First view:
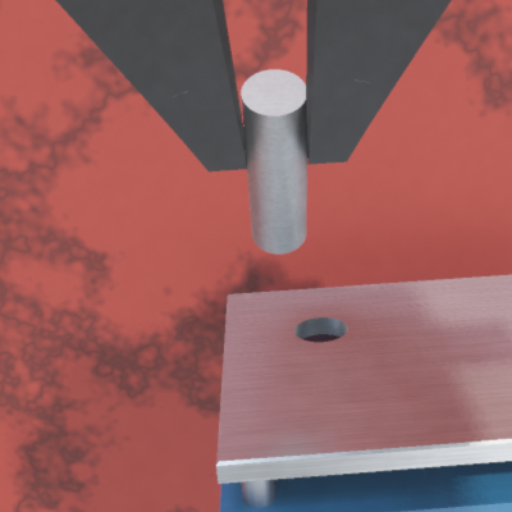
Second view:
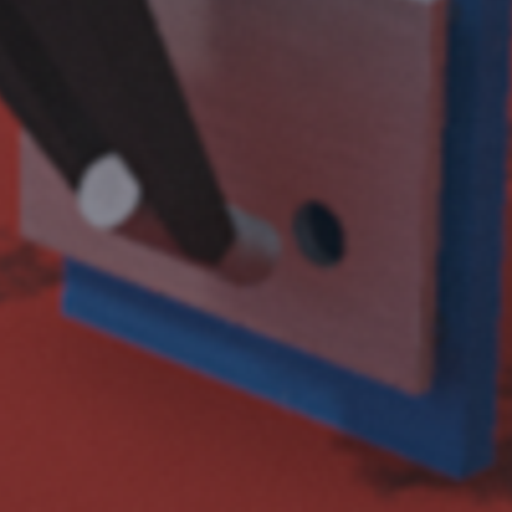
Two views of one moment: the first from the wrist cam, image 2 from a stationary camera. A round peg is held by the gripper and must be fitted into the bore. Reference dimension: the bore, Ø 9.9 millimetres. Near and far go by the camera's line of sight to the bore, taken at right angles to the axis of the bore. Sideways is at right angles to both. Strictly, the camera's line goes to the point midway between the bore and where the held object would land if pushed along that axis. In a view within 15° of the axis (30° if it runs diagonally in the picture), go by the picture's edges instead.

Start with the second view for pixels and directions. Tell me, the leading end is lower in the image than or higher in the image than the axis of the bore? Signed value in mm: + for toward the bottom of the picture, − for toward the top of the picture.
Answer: -1.2
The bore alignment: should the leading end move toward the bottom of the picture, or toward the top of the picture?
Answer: down
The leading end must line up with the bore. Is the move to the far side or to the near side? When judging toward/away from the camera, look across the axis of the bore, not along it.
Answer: far side
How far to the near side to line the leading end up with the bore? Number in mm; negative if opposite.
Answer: -8.7
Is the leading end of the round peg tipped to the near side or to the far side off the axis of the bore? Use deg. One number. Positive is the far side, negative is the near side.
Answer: 18
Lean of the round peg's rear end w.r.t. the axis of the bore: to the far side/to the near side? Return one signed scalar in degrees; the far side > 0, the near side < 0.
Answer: -18
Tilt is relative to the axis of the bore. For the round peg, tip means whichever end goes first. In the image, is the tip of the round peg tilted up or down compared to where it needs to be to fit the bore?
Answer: down
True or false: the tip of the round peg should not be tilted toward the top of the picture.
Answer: False
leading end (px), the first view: (279, 231)
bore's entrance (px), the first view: (321, 329)
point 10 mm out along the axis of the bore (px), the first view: (318, 280)
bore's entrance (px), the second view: (319, 234)
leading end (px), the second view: (251, 253)
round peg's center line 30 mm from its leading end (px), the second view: (121, 197)
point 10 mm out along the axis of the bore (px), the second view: (272, 254)
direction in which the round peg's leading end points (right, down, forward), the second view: [0.63, 0.34, 0.69]
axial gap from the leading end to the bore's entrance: 22.3 mm
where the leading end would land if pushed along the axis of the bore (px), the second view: (356, 208)
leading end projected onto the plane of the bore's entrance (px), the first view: (287, 347)
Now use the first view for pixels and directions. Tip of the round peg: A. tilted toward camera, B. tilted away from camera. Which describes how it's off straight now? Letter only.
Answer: B
